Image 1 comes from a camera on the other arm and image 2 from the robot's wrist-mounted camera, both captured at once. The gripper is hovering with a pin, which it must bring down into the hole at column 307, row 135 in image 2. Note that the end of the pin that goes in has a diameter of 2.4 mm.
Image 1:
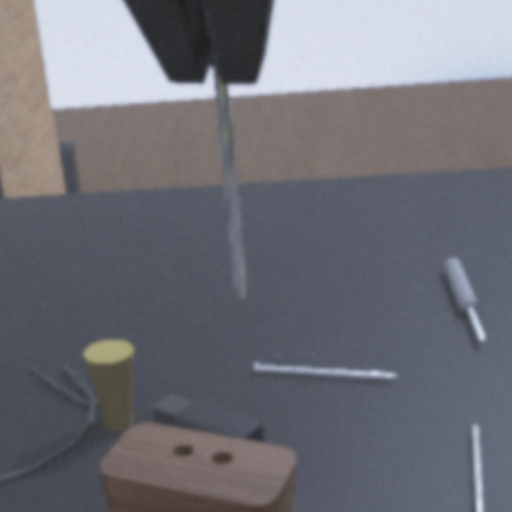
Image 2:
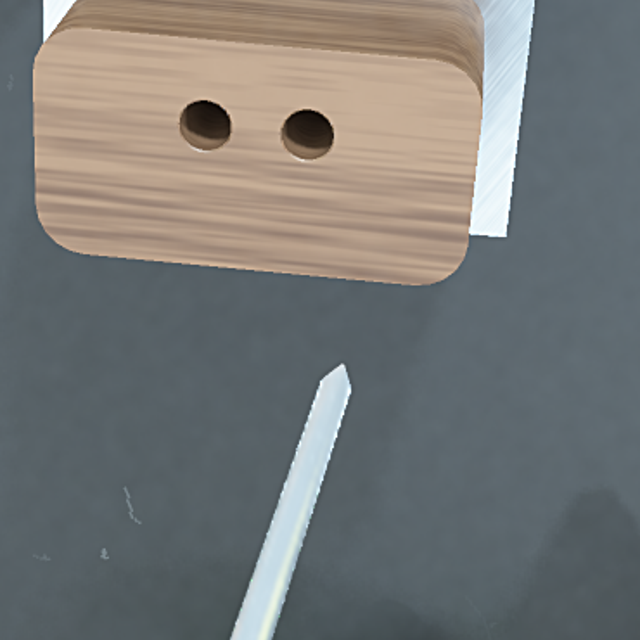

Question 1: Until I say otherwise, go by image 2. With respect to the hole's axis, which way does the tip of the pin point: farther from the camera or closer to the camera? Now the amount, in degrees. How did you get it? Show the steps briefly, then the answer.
Tip at (342, 366)
30 mm back along its center line: (269, 583)
If it were straight, that would be at (305, 583)
The difference has a component of 9.1 px farther from the camera
At about 12.98 px/mm, that's 9.1 / 12.98 = 0.7 mm
Its tail end leans asin(0.7 / 30) = 1° that way, so its tip points closer to the camera
Final answer: 1° closer

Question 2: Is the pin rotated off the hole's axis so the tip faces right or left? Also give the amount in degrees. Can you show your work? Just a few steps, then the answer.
Tip at (342, 366)
30 mm back along its center line: (269, 583)
If it were straight, that would be at (305, 583)
The difference has a component of 34.3 px left
At about 15.78 px/mm, that's 34.3 / 15.78 = 2.2 mm
Its tail end leans asin(2.2 / 30) = 4° that way, so its tip points right
Final answer: 4° right

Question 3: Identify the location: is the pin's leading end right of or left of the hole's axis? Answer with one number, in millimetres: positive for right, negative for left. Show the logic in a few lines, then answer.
Tip at (342, 366), hole at (307, 135)
Gap along the axis ≈ 40.9 mm
Pushed straight in, it lands at (375, 175)
Its miss has a component of 74.8 px right
Scale that way ≈ 10.25 px/mm
Offset = 74.8 / 10.25 = 7.3 mm
Final answer: 7.3

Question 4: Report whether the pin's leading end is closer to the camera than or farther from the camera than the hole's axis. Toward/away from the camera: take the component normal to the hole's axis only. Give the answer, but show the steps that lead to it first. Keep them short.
Image 2: tip at (342, 366), hole at (307, 135)
Image 1: tip at (241, 301), hole at (222, 457)
Let g be the gap along the axis, d the offset away from image 2's camera, and s the offset to the right in image 2
s ≈ 7.3 mm
In image 2 it looks 16.3 mm out along the axis: 0.35 g + 0.93 d - 0.06 s = 16.3
In image 1 it looks 30.1 mm out along the axis: 0.82 g - 0.5 d - 0.29 s = 30.1
Solving: g = 40.9 mm, d = 2.6 mm
Final answer: Farther
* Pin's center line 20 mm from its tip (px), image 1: (231, 194)
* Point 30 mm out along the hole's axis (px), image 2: (272, 260)
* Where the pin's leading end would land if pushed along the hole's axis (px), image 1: (244, 471)

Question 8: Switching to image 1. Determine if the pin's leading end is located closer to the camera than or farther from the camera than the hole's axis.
Closer

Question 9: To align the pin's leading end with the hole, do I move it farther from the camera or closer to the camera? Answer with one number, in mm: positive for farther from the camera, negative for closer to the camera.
5.7
